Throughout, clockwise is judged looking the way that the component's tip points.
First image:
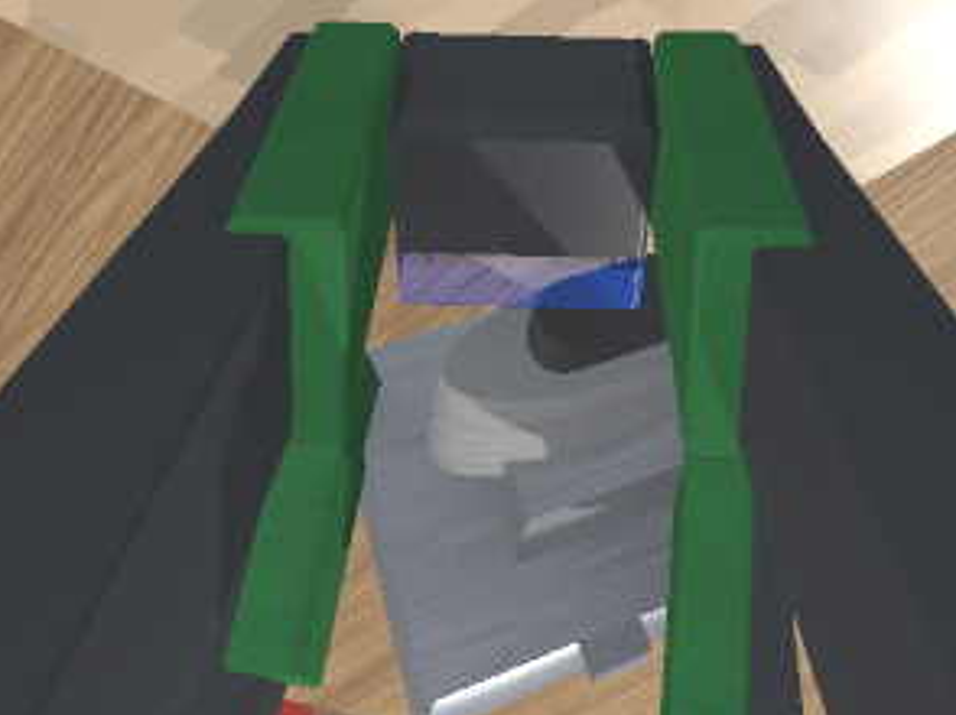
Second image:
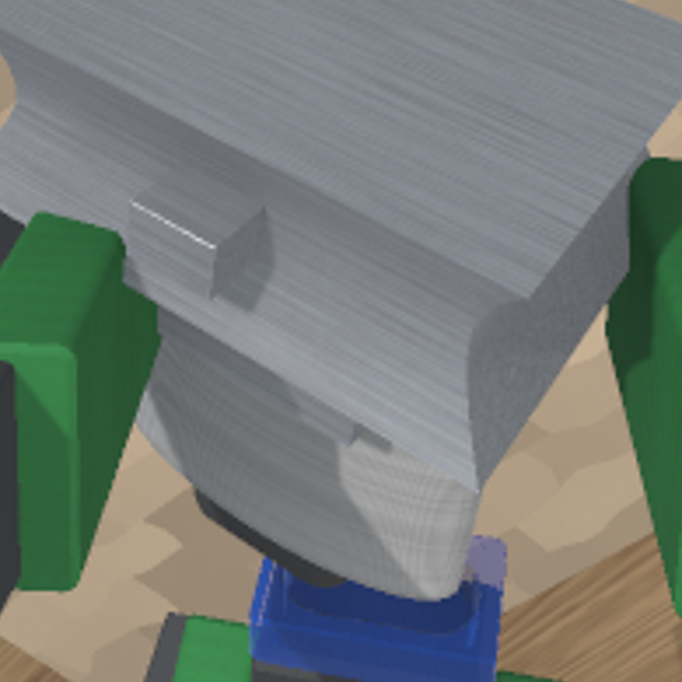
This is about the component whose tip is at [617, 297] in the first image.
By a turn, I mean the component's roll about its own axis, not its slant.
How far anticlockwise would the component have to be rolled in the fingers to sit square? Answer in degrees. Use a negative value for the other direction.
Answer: 29
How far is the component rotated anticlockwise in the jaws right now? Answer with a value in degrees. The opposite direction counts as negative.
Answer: -29
